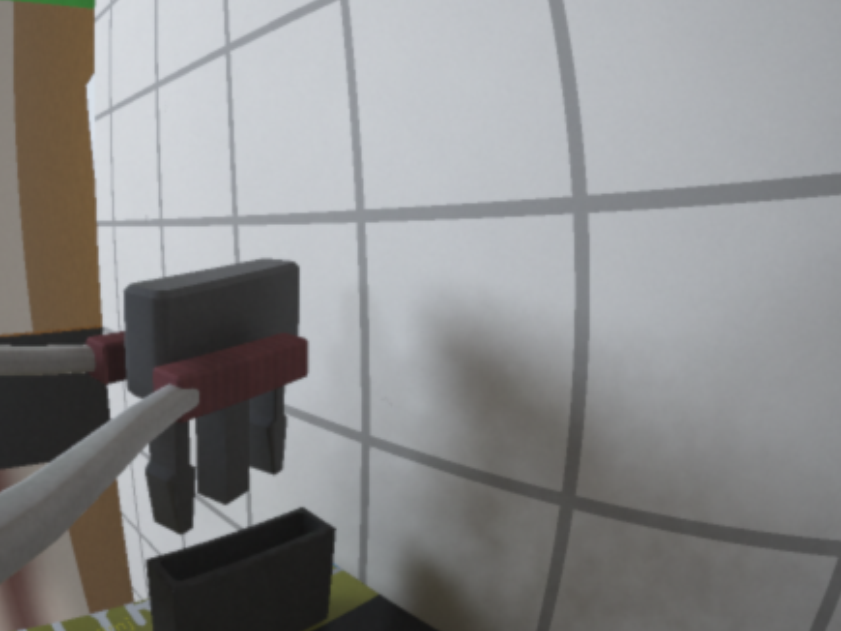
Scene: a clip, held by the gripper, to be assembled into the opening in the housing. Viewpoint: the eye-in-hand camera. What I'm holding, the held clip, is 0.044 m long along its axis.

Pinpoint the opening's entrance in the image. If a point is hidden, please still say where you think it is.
(244, 545)

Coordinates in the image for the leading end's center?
(223, 494)

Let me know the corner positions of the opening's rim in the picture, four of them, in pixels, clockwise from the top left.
(157, 560), (301, 511), (324, 526), (176, 582)

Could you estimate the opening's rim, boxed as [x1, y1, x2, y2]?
[157, 511, 324, 582]

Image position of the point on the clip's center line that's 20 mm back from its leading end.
(222, 401)

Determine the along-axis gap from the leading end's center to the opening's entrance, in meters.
0.014

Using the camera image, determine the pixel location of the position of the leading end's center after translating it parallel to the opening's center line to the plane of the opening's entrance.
(224, 551)

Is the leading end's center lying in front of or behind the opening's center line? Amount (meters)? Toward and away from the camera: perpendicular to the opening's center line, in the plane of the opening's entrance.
0.002 m in front

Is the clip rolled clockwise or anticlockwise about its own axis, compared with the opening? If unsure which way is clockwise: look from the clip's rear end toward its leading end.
Anticlockwise

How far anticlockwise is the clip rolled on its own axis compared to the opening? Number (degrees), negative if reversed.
19.6

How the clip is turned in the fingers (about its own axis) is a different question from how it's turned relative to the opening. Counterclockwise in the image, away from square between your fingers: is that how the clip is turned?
Yes

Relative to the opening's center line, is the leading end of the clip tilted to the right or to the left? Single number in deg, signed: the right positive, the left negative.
0.0
